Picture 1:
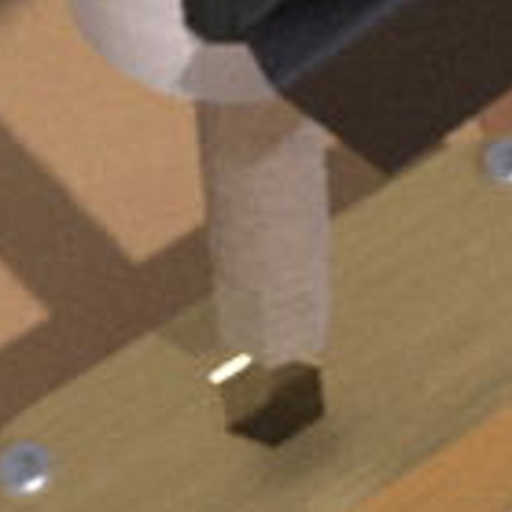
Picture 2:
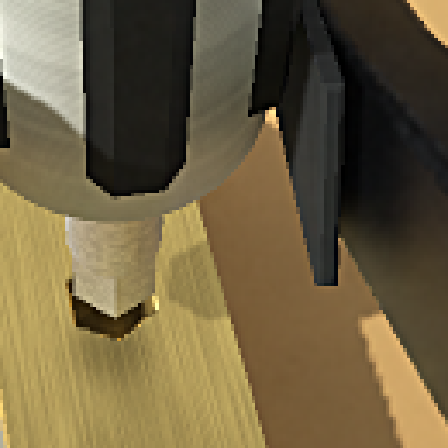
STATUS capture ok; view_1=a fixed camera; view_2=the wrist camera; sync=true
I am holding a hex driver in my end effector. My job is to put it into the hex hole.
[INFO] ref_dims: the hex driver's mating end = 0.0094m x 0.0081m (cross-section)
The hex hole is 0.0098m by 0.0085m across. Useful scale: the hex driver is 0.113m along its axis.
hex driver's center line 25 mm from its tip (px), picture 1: (257, 107)
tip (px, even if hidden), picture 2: (114, 274)
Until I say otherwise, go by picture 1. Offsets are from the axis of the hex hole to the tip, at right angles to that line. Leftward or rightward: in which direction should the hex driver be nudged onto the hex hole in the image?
Leftward
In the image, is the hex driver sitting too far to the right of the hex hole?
Yes
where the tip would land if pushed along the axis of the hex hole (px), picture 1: (287, 385)
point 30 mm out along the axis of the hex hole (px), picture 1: (216, 143)
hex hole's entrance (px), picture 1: (269, 395)
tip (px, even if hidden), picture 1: (275, 326)
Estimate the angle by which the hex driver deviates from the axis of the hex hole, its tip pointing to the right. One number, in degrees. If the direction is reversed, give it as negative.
-4
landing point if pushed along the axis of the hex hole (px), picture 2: (113, 309)
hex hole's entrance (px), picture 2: (111, 294)
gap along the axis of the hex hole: 7.4 mm
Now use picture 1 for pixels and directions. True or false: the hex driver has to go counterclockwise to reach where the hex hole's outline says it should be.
True.
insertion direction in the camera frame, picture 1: [0.14, 0.79, 0.60]
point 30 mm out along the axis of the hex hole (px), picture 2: (117, 136)
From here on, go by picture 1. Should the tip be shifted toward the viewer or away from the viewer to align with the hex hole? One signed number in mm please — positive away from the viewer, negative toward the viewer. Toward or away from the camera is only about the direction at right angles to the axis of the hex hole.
-0.6
